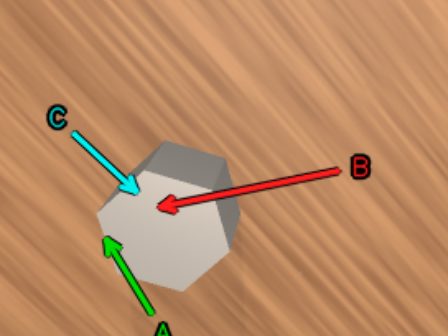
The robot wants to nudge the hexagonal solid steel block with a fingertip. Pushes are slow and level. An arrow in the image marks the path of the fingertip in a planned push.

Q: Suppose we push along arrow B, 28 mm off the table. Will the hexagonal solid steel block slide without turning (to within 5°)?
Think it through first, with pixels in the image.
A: The push goes from (337, 171) to (160, 206).
In the image, it goes mostly left.
The center of mass is at (173, 213). Projected to the push's height, it's at (167, 226).
The push's line passes above the center of mass.
Pushing left, above the center of mass, turns it counterclockwise.
Answer: No.
